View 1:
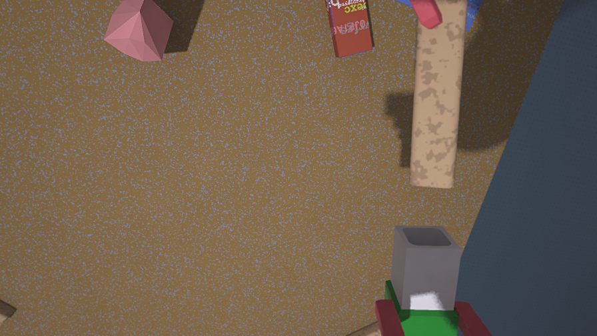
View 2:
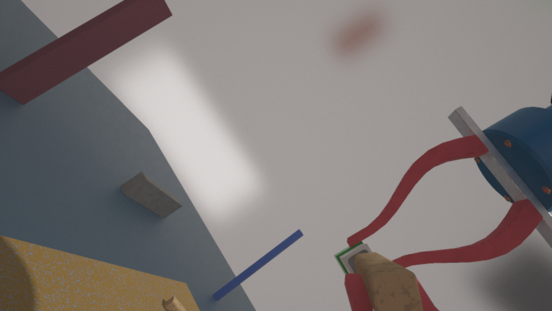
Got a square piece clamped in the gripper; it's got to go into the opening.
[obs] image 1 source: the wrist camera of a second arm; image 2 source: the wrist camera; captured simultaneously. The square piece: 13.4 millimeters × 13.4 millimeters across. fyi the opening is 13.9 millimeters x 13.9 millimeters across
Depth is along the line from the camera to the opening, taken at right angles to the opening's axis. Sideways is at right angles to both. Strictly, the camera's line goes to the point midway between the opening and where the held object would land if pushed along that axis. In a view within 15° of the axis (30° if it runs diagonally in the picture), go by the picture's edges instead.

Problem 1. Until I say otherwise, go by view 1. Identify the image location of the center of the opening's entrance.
[425, 236]
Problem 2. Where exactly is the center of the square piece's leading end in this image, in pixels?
[431, 183]
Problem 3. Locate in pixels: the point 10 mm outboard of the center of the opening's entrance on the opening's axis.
[428, 209]
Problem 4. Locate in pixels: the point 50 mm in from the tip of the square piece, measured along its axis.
[442, 23]
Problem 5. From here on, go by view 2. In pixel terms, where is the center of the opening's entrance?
[362, 264]
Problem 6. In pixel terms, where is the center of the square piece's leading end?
[368, 265]
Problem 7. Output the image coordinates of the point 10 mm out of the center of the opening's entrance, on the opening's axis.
[365, 265]
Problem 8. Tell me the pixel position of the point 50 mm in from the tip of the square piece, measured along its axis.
[380, 279]
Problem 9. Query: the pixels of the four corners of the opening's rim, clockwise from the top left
[346, 259], [366, 247], [379, 269], [359, 281]
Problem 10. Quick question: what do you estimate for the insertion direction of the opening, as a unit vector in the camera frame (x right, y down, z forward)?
[0.10, 0.27, 0.96]
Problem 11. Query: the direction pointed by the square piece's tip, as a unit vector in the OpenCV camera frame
[0.17, 0.22, 0.96]
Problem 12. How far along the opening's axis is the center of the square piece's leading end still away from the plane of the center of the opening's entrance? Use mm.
19.3 mm
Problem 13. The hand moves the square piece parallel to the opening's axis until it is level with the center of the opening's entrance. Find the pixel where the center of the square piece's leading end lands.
[362, 263]
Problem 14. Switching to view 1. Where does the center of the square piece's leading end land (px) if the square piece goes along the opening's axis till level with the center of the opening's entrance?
[426, 236]
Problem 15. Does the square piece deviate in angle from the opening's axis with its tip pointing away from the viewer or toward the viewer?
toward
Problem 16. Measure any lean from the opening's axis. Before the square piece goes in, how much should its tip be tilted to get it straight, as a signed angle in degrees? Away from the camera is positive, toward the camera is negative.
+4°
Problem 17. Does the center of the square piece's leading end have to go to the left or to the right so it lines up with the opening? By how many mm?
left, 0.2 mm
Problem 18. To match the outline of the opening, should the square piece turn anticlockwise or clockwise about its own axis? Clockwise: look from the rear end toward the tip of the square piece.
anticlockwise
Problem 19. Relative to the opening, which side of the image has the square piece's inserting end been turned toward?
Right
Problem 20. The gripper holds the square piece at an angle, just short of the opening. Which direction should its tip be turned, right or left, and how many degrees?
Left, 2 degrees
